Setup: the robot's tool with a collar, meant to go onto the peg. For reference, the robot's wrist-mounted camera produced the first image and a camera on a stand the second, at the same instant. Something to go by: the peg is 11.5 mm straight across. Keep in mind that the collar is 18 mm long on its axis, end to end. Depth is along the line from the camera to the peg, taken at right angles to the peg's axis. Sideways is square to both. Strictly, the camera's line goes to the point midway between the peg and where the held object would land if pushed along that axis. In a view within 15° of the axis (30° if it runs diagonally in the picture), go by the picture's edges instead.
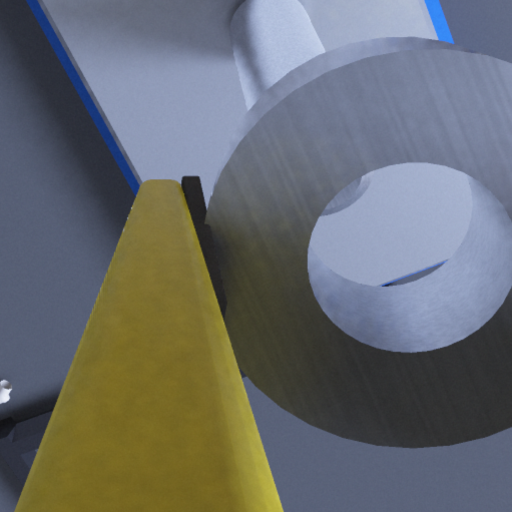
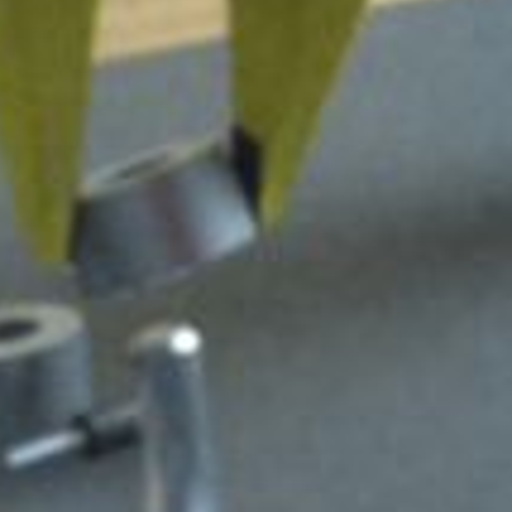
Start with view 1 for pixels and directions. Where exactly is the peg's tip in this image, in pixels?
(322, 176)
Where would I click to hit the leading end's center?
(385, 209)
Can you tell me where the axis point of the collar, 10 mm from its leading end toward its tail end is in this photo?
(397, 235)
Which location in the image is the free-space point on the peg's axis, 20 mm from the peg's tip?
(358, 276)
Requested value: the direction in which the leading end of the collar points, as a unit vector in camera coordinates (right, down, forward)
[0.24, -0.28, 0.93]
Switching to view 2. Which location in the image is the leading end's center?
(169, 265)
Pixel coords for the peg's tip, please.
(162, 333)
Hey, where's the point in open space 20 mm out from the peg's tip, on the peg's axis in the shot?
(149, 224)
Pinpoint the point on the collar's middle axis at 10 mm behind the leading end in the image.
(148, 212)
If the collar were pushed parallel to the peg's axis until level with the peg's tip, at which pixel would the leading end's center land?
(176, 325)
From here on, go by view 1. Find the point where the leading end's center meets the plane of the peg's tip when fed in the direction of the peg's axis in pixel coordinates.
(362, 159)
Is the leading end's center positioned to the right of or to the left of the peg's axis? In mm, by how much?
4.3 mm right
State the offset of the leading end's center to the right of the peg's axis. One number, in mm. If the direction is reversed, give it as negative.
4.3
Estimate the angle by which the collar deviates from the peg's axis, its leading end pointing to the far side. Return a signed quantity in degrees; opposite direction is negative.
17
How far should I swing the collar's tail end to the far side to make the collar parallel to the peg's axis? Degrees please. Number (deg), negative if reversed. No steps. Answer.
17
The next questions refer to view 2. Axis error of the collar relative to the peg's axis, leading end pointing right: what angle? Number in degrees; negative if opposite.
14
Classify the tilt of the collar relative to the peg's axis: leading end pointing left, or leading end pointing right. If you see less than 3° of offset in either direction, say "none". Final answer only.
right
